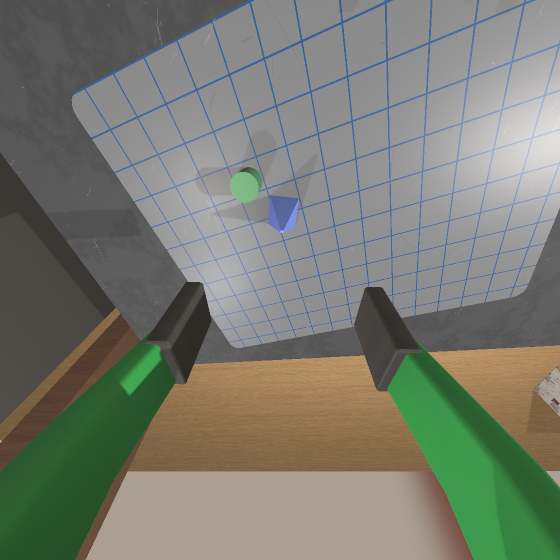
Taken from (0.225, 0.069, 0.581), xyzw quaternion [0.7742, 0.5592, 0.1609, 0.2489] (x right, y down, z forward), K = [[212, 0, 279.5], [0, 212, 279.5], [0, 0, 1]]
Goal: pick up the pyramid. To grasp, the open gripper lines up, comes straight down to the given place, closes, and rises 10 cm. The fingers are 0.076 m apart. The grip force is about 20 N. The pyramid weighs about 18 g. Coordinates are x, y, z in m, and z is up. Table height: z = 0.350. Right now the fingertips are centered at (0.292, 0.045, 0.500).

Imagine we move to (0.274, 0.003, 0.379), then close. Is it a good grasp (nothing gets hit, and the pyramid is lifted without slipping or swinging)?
No

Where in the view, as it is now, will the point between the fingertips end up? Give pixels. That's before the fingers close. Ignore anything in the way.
(238, 218)

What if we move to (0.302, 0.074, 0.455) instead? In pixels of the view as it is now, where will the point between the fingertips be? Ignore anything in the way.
(329, 261)

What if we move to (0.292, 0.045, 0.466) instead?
(283, 269)

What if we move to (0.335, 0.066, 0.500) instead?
(338, 349)

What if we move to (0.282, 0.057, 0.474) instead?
(297, 256)
